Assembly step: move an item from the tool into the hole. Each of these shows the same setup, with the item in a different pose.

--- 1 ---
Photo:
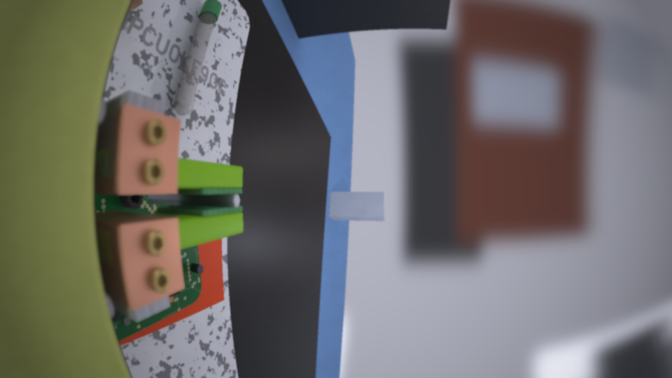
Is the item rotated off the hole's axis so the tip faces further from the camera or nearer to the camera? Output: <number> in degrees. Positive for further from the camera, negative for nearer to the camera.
-8
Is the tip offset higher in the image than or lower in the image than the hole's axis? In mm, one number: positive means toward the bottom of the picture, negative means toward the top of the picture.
-0.1
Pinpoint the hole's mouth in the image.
(135, 197)

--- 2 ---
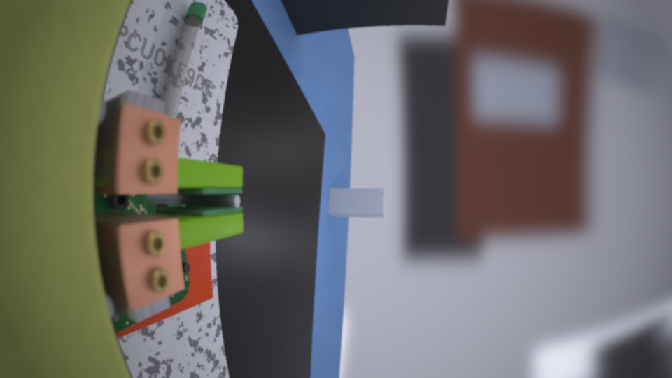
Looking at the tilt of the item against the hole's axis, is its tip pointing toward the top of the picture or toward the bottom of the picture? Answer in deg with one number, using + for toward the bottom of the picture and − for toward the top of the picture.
-1
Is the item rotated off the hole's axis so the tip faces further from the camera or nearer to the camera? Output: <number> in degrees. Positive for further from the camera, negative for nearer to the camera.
-9
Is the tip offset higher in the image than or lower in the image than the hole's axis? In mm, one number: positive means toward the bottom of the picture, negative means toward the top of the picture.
-1.6
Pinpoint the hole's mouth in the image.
(121, 199)
